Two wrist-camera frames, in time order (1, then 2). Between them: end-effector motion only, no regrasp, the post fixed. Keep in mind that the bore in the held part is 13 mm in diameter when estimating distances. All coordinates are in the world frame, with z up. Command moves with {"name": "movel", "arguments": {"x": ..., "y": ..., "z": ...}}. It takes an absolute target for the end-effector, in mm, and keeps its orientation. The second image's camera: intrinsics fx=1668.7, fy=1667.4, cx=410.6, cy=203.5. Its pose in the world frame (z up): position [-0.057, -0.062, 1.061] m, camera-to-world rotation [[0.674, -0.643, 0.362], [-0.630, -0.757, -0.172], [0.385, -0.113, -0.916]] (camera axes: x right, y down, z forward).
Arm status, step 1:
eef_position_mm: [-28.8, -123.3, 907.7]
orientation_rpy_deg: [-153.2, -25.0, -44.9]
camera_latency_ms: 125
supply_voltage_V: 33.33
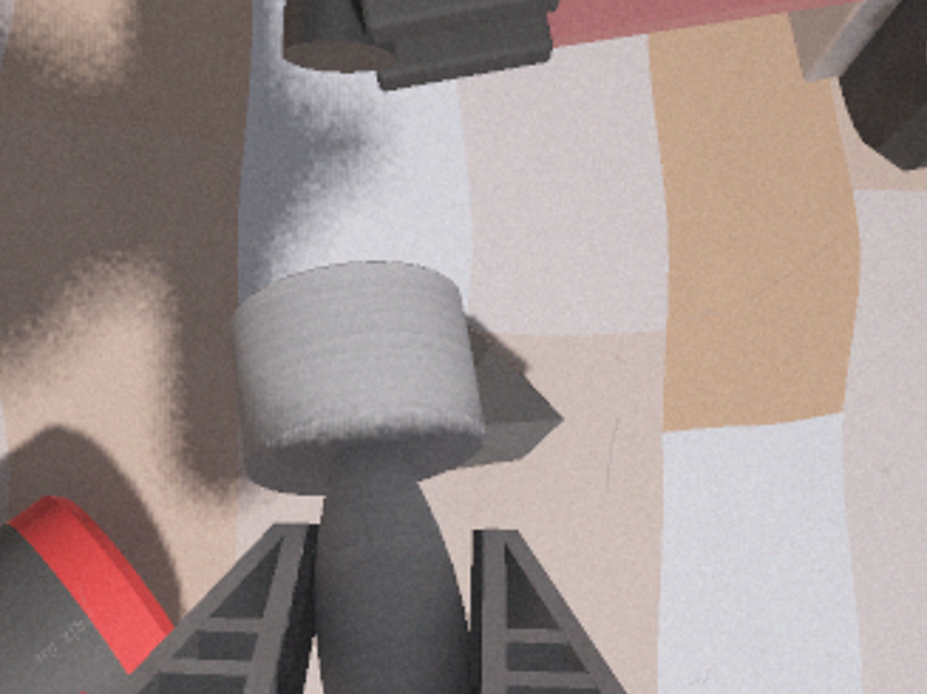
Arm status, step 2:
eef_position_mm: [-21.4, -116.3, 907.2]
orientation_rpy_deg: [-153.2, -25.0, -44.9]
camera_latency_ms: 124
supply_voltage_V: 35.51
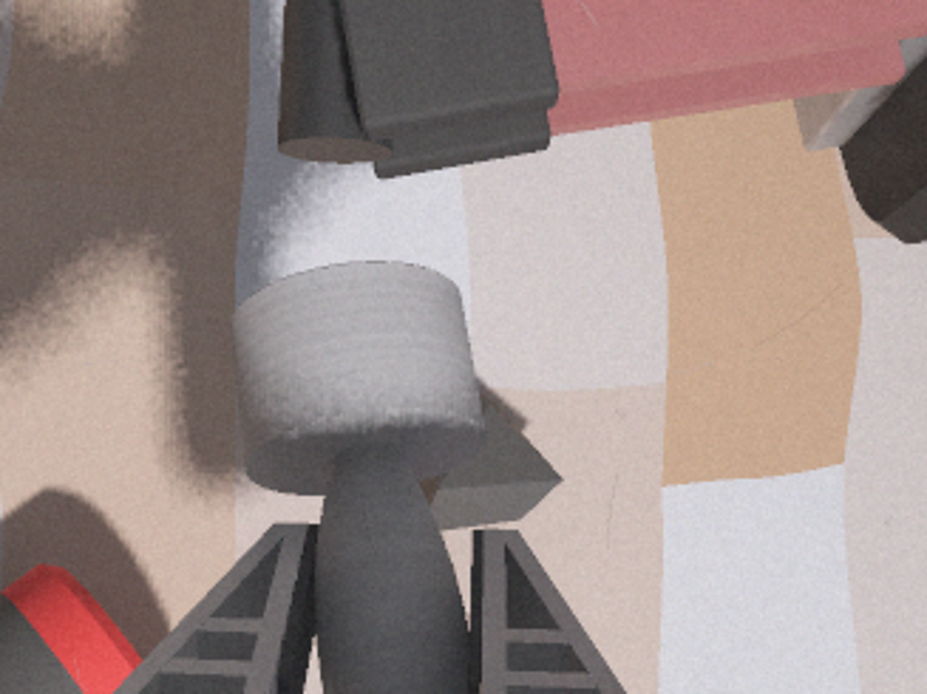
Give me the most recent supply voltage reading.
35.51 V
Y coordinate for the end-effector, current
-116.3 mm
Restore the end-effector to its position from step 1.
{"name": "movel", "arguments": {"x": -28.8, "y": -123.3, "z": 907.7}}
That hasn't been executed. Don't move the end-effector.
{"name": "movel", "arguments": {"x": -21.4, "y": -116.3, "z": 907.2}}
